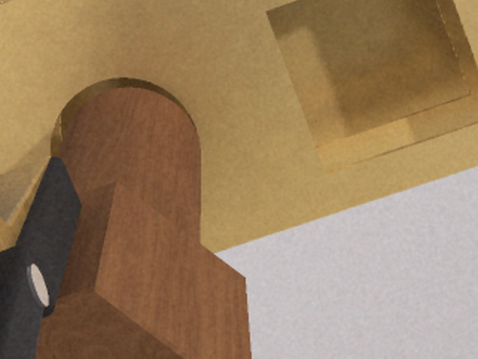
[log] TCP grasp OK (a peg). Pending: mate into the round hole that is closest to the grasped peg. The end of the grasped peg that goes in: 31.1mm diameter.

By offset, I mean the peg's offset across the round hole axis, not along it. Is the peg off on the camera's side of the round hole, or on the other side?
the camera's side
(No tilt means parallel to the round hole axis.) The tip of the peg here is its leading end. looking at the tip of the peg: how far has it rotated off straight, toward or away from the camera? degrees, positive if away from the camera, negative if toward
-4°
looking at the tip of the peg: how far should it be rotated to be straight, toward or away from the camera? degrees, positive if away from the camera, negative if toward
+4°
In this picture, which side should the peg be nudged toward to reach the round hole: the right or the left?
It should be nudged toward the left.
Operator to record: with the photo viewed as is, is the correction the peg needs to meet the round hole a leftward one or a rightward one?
Leftward
